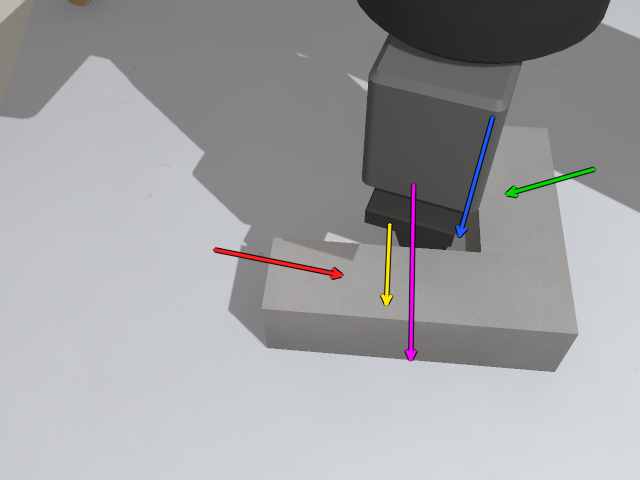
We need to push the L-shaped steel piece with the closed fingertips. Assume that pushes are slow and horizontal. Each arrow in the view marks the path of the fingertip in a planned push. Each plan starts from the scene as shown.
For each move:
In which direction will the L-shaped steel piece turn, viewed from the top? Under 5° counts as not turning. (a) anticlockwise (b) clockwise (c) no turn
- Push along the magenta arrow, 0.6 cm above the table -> a
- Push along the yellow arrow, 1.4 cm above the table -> a
